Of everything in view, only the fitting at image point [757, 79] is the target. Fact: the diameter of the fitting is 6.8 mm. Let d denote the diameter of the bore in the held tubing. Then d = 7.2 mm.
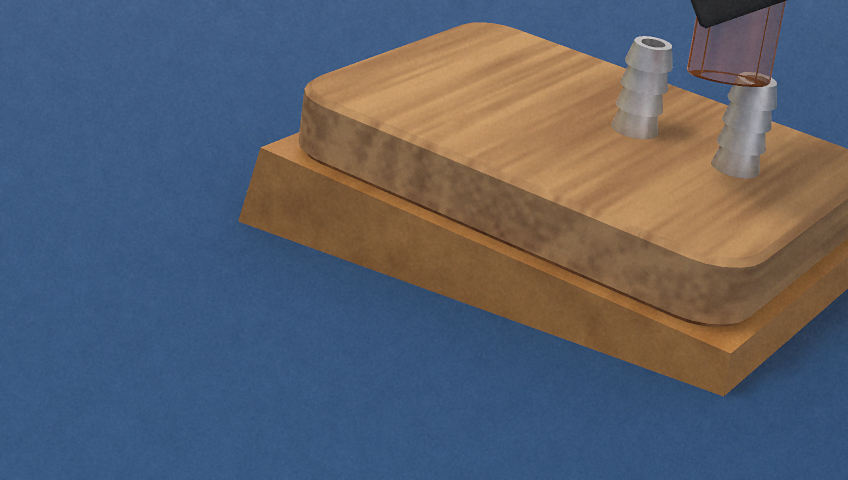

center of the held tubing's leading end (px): (728, 78)
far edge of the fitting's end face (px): (758, 73)
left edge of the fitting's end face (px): (738, 75)
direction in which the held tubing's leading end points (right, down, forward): [-0.13, 0.95, 0.27]
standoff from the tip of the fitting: 2 mm
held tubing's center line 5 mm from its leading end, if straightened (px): (736, 42)
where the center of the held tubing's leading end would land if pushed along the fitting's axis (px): (724, 92)
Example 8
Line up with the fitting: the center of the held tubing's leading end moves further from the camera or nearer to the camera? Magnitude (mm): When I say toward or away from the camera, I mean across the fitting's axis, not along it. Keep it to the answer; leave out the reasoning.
8 mm further
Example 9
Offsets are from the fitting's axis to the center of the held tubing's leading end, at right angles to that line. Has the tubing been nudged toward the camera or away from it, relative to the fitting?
Toward it
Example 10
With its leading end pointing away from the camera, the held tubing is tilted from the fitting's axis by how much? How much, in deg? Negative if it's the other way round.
-11
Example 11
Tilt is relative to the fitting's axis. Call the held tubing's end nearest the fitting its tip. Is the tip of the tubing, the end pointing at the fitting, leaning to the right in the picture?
Yes
